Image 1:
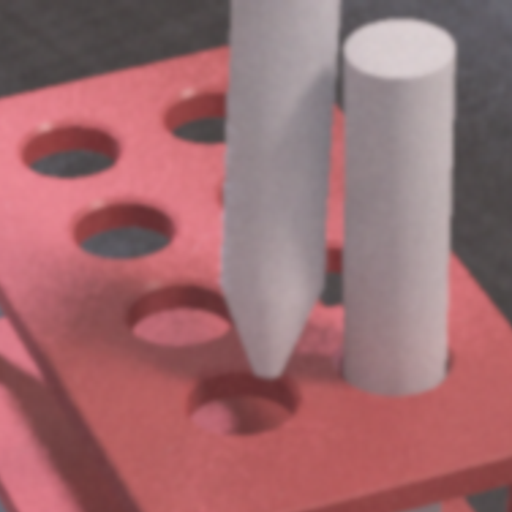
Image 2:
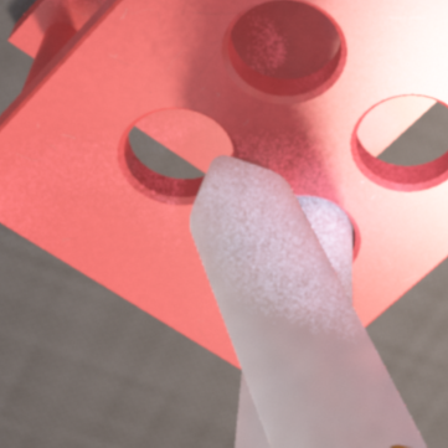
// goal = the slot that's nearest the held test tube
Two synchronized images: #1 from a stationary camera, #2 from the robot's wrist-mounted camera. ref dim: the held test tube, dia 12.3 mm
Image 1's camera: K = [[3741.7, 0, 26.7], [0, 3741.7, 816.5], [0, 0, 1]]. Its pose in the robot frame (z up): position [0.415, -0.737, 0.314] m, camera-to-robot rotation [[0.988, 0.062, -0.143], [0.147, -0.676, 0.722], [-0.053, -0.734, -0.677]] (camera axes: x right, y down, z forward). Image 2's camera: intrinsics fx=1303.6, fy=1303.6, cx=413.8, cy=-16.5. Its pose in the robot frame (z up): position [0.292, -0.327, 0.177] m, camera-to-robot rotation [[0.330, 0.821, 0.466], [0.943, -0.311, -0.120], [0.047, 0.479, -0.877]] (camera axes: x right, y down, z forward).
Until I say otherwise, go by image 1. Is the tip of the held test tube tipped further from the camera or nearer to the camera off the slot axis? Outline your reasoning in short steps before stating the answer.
If it were straight, the held test tube would be seen about 54° from end-on
It's seen about 72° from end-on
Its rear end leans 72 - 54 = 18° further from the camera, so its tip points nearer to the camera
=> nearer

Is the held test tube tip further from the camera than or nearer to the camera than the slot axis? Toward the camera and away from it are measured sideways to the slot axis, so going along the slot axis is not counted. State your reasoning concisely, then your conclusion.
Image 1: tip at (267, 372), slot at (240, 399)
Image 2: tip at (221, 166), slot at (178, 157)
Let g be the gap along the axis, d the offset away from image 1's camera, and s the offset to the right in image 1
s ≈ 3.2 mm
In image 1 it looks 3.0 mm out along the axis: 0.8 g + 0.59 d = 3.0
In image 2 it looks 0.2 mm out along the axis: 0.6 g - 0.51 d + 0.62 s = 0.2
Solving: g = 0.6 mm, d = 4.2 mm
=> further

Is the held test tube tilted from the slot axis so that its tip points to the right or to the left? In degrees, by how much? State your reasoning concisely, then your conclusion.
Tip at (267, 372)
30 mm back along its center line: (279, 125)
If it were straight, that would be at (264, 158)
The difference has a component of 15.8 px to the right
At about 8.71 px/mm, that's 15.8 / 8.71 = 1.8 mm
Its rear end leans asin(1.8 / 30) = 3° that way, so its tip points to the left
=> left, 3°
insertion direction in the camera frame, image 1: [0.05, 0.73, 0.68]
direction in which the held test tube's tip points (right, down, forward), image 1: [-0.02, 0.91, 0.42]
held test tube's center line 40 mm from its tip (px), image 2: (316, 377)
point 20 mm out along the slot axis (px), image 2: (157, 268)
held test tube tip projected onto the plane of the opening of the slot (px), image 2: (222, 163)
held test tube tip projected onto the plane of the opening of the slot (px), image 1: (267, 377)

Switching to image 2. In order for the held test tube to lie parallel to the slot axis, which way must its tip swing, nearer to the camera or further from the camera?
nearer

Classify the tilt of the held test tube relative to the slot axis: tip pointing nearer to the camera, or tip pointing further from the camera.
further
